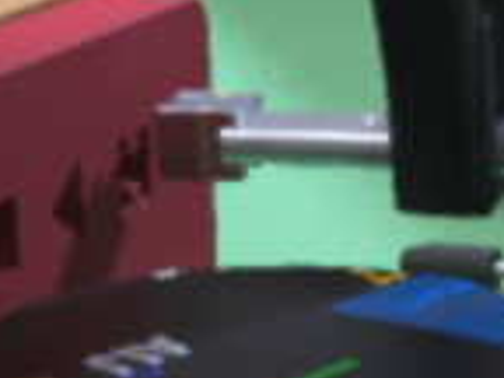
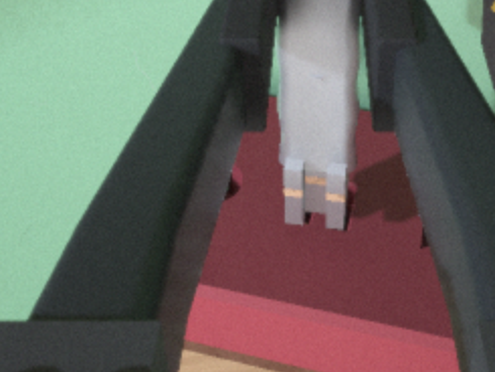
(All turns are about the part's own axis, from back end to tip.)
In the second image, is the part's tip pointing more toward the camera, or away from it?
away
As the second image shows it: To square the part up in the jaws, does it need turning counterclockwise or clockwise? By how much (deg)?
7° counterclockwise
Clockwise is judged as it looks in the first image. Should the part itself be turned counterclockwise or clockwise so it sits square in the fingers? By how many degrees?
7° counterclockwise
